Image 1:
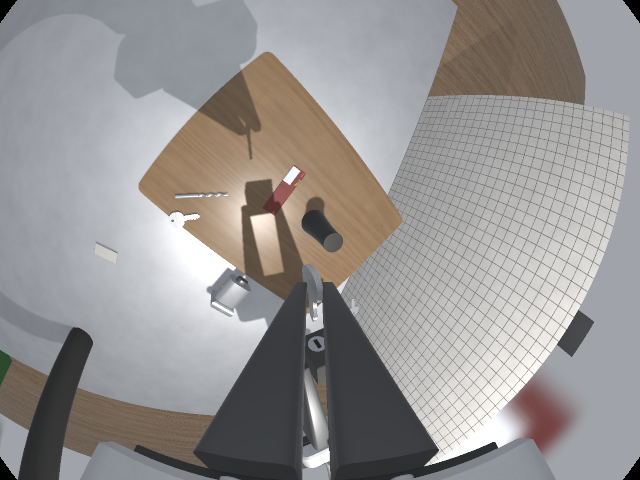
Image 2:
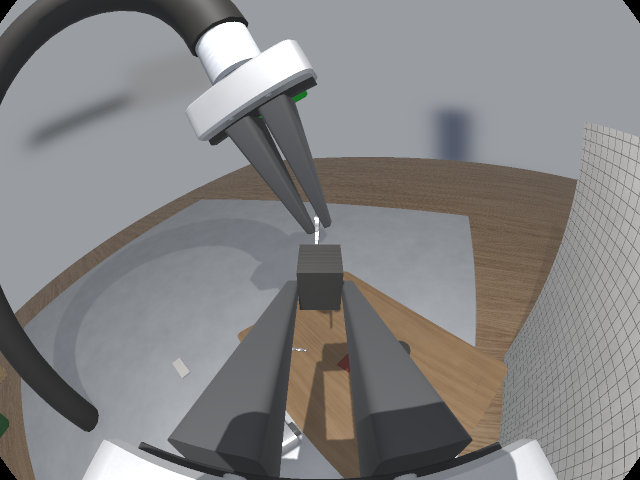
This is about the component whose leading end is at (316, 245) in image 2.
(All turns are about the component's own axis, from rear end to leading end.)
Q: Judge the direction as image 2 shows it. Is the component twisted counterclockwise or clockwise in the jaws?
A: clockwise

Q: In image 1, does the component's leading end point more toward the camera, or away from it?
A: away

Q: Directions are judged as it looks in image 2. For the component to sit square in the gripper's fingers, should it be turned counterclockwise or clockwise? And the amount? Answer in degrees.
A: 25° counterclockwise

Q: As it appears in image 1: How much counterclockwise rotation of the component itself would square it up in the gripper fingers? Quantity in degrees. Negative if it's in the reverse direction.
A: -25
